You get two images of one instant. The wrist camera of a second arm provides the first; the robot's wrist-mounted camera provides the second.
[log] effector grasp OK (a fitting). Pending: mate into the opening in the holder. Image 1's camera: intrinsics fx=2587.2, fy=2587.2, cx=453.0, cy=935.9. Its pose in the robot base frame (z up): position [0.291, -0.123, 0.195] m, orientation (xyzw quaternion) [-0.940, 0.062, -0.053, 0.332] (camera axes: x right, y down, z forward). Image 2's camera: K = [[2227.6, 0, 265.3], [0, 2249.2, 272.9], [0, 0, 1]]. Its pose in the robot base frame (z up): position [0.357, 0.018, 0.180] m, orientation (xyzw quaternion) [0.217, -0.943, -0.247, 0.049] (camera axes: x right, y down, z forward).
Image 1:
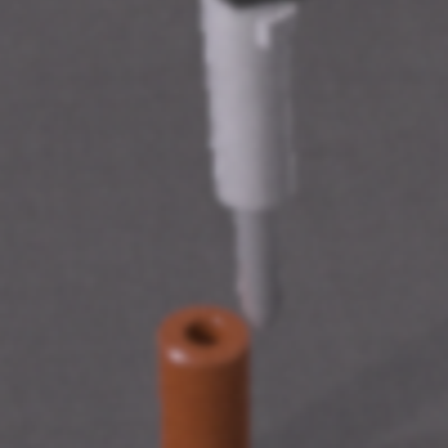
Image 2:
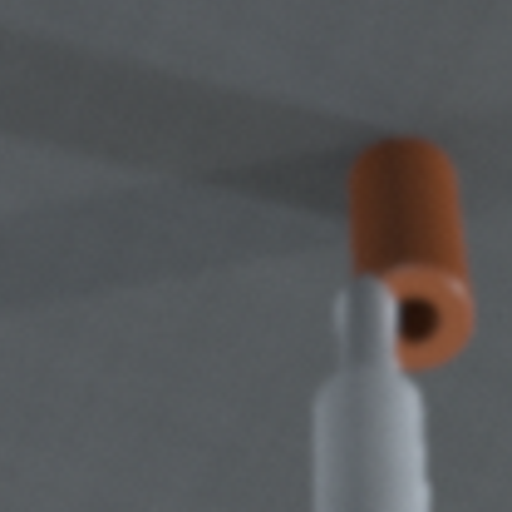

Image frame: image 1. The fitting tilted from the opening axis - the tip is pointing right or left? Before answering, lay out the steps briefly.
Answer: Tip at (263, 323)
30 mm back along its center line: (247, 48)
If it were straight, that would be at (264, 64)
The difference has a component of 16.7 px left
At about 10.6 px/mm, that's 16.7 / 10.6 = 1.6 mm
Its rear end leans asin(1.6 / 30) = 3° that way, so its tip points right
So: right

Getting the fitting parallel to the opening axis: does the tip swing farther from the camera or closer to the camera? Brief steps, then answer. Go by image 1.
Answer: If it were straight, the fitting would be seen about 52° from end-on
It's seen about 58° from end-on
Its rear end leans 58 - 52 = 6° farther from the camera, so its tip points closer to the camera
So: farther

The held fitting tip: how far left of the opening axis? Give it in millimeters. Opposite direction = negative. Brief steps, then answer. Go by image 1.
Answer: Tip at (263, 323), opening at (204, 332)
Gap along the axis ≈ 2.9 mm
Pushed straight in, it lands at (263, 346)
Its miss has a component of 58.7 px right
Scale that way ≈ 9.62 px/mm
Offset = 58.7 / 9.62 = 6.1 mm
So: -6.1

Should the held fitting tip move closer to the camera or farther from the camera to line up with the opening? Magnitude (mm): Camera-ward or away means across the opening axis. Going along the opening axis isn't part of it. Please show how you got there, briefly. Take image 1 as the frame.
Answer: Image 1: tip at (263, 323), opening at (204, 332)
Image 2: tip at (365, 284), opening at (413, 321)
Let g be the gap along the axis, d the offset away from image 1's camera, and s the offset to the right in image 1
s ≈ 6.1 mm
In image 1 it looks 0.9 mm out along the axis: 0.79 g + 0.61 d - 0.01 s = 0.9
In image 2 it looks -3.5 mm across the axis (right is positive): -0.6 d - 0.8 s = -3.5
Solving: g = 3.0 mm, d = -2.3 mm
So: 2.3 mm farther

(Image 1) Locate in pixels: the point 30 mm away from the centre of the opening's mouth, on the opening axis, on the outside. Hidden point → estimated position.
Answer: (199, 77)

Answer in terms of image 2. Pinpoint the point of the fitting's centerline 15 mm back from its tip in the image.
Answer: (367, 405)

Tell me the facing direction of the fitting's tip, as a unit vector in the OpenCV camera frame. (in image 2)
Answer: [0.02, -0.58, 0.81]

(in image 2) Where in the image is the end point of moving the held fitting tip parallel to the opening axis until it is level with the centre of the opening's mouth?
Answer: (364, 265)
